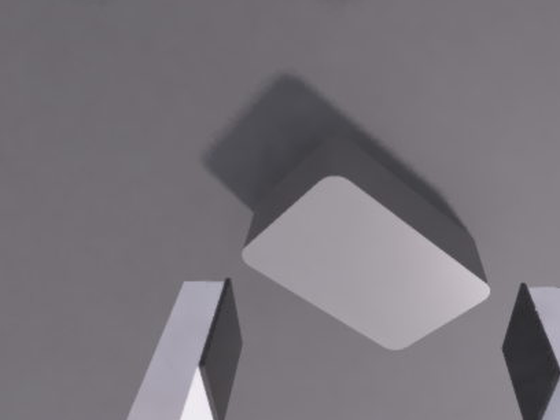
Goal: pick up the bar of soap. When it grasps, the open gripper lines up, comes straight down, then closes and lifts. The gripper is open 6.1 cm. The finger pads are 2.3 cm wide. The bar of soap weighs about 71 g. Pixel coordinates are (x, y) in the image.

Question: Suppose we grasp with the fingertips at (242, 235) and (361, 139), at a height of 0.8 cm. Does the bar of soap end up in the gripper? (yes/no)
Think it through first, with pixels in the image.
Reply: Way in: clear.
The fingers overlap it by 1.5 cm from their tips.
Width at the pads: 5.0 cm
Once gripped, the pads press on it head-on.
Weight: about 71 g
Center of mass: (368, 250), 3.4 cm horizontally from the middle of where it's gripped
The pads can hold that.
Answer: yes
